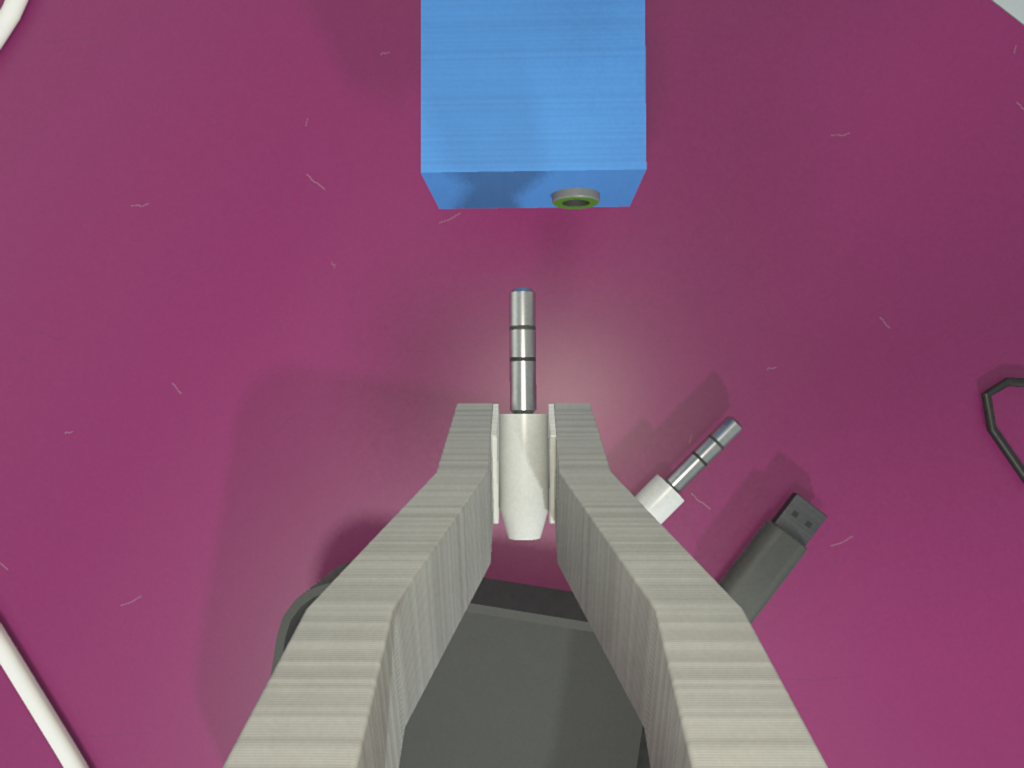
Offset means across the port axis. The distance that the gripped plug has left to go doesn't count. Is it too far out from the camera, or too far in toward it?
Too far in toward the camera, 3.3 mm.
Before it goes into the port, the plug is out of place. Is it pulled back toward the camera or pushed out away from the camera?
Pulled back
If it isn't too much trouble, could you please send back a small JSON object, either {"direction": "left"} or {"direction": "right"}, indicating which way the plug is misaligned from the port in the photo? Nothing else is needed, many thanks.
{"direction": "left"}
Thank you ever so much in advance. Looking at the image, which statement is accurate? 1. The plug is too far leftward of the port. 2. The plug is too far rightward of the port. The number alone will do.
1
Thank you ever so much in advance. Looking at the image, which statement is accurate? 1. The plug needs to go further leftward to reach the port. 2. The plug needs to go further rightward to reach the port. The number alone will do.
2
